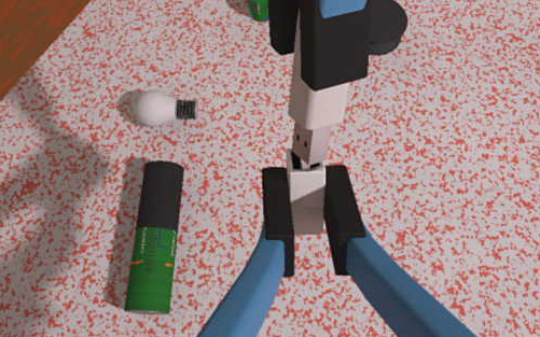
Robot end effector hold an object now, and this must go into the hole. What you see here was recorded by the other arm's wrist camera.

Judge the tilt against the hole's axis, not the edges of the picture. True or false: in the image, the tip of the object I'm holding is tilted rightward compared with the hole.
False
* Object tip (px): [310, 155]
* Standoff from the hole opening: 3.5 mm
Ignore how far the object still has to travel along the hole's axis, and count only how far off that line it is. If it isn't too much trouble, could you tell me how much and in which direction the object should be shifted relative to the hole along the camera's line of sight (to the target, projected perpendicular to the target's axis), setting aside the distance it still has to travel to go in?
2.4 mm away from the camera
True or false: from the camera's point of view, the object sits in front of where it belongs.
True
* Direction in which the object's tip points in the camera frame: [-0.05, 0.92, 0.39]
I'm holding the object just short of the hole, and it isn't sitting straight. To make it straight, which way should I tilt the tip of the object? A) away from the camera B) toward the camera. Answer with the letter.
A
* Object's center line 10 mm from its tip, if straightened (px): [311, 126]
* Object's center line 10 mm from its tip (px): [314, 124]
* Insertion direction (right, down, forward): [0.05, 0.89, 0.46]
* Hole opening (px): [305, 159]
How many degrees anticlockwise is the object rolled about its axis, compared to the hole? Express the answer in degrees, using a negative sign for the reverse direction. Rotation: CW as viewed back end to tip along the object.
30
